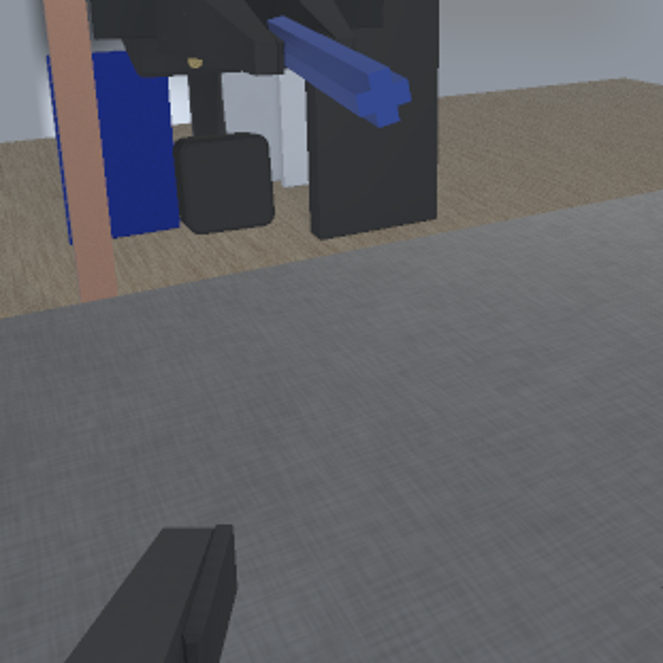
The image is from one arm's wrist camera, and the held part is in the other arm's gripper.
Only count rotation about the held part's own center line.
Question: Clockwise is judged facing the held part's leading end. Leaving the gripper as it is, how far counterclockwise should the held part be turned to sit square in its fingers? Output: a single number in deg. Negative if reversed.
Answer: -13
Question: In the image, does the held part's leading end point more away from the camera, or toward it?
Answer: Toward
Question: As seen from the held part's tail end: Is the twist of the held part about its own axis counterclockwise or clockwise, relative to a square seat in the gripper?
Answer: Clockwise
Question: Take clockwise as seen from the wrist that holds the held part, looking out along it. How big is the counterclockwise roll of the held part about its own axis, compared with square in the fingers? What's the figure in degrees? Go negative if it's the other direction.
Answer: -13
